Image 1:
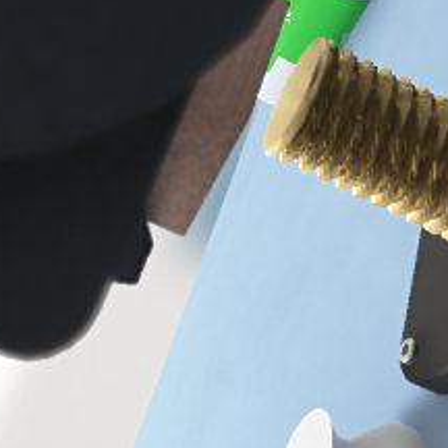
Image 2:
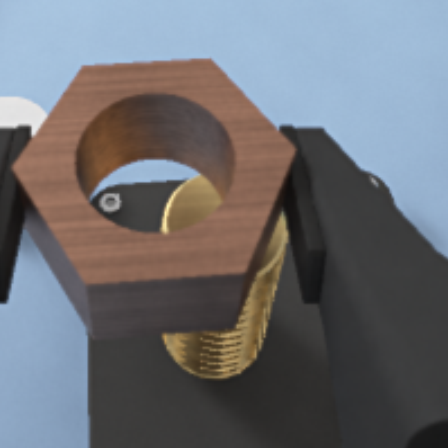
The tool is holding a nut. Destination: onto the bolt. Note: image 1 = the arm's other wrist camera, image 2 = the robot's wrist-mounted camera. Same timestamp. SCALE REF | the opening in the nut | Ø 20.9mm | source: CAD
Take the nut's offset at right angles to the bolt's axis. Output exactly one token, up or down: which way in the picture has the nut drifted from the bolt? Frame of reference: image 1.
down
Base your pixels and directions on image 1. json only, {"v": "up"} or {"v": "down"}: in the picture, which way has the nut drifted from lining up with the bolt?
{"v": "down"}
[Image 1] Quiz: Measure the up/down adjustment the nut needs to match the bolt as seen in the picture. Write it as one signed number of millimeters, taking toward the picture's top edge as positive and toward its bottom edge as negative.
+7 mm
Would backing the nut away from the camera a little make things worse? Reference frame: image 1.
No
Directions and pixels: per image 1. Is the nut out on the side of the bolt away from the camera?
No
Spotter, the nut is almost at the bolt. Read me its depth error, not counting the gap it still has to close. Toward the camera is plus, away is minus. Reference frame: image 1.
+9 mm
